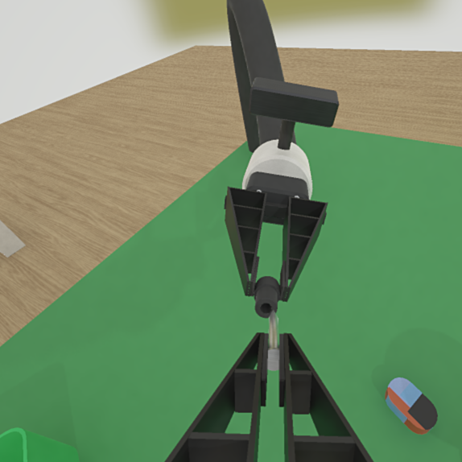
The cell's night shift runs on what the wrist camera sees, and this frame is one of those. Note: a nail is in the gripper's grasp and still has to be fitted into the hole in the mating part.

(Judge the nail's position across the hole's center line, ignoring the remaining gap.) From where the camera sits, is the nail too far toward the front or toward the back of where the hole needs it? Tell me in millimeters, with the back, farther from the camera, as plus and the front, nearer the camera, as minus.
-3.6 mm
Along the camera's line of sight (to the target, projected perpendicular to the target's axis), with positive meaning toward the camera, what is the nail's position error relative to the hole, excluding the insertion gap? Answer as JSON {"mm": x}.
{"mm": 3.6}
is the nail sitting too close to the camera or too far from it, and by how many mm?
too close to the camera, 3.6 mm
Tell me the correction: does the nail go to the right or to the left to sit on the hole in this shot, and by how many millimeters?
To the left, 3.9 millimeters
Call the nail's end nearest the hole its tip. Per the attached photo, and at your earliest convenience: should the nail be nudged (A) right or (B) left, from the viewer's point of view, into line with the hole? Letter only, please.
B
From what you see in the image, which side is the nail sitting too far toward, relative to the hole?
The right
